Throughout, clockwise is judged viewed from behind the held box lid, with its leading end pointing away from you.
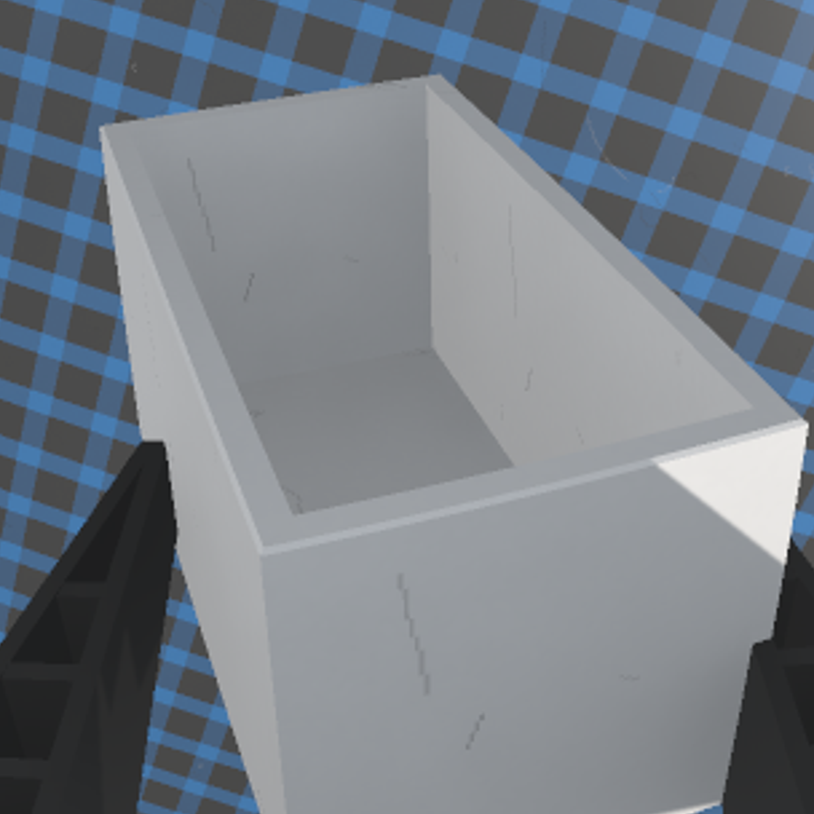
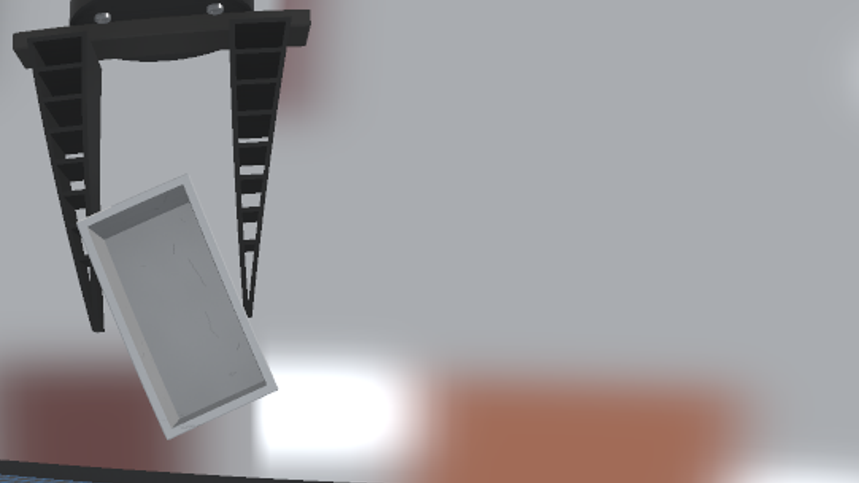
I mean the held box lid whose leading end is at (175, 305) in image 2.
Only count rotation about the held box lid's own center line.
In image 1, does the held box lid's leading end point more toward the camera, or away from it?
Toward
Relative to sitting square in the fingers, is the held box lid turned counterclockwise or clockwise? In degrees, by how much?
Clockwise, 19°
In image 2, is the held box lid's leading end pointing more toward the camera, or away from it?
Toward
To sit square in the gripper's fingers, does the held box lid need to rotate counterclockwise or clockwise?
Counterclockwise
